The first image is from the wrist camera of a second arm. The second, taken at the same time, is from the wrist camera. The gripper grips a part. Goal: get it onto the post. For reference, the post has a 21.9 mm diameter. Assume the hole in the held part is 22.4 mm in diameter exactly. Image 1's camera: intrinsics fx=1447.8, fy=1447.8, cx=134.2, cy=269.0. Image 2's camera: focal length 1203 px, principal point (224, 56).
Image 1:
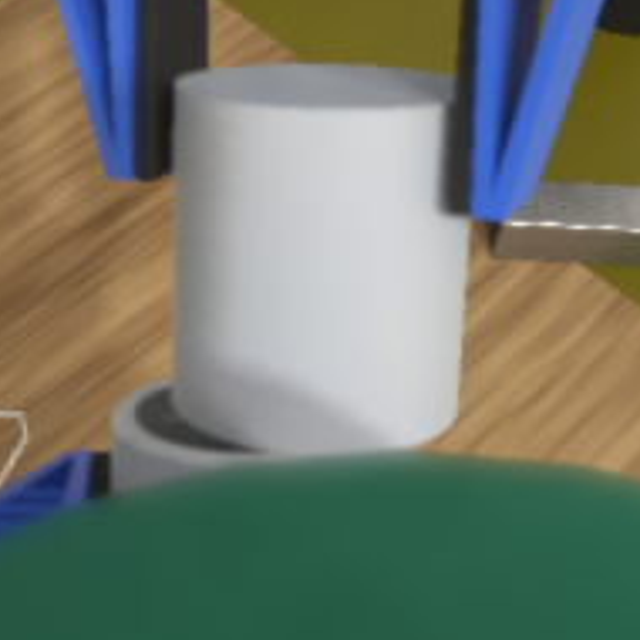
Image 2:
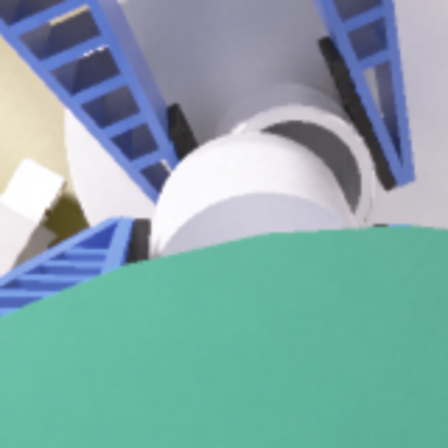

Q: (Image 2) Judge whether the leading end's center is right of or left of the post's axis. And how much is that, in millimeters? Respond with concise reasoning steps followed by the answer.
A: Leading end at (251, 225), post at (294, 186)
Gap along the axis ≈ 0.2 mm
Pushed straight on, it lands at (251, 225)
Its miss has a component of 50.1 px left
Scale that way ≈ 7.5 px/mm
Offset = 50.1 / 7.5 = 6.7 mm
Answer: 6.7 mm left
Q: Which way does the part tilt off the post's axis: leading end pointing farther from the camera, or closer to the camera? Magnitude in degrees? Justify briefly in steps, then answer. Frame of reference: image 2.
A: If it were straight, the part would be seen about 18° from end-on
It's seen about 18° from end-on
Its back end leans 18 - 18 = 0°
Answer: 0 degrees
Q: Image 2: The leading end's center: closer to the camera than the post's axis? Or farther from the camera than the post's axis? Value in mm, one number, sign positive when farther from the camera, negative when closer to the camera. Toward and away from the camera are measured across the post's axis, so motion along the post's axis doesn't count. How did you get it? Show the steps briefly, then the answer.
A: Image 2: leading end at (251, 225), post at (294, 186)
Image 1: leading end at (312, 402), post at (233, 413)
Let g be the gap along the axis, d the offset away from image 2's camera, and s the offset to the right in image 2
s ≈ -6.7 mm
In image 2 it looks 3.4 mm out along the axis: 0.28 g + 0.96 d + 0.07 s = 3.4
In image 1 it looks 1.3 mm out along the axis: 0.93 g + 0.36 d + 0.05 s = 1.3
Solving: g = 0.2 mm, d = 4.0 mm
Answer: 4.0
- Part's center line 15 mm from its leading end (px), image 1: (318, 243)
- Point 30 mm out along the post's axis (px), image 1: (241, 79)
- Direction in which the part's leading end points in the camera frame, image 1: [0.00, 0.96, 0.27]
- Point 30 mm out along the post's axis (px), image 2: (316, 260)
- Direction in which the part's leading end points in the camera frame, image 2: [-0.02, -0.16, 0.99]
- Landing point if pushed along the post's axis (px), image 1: (312, 403)
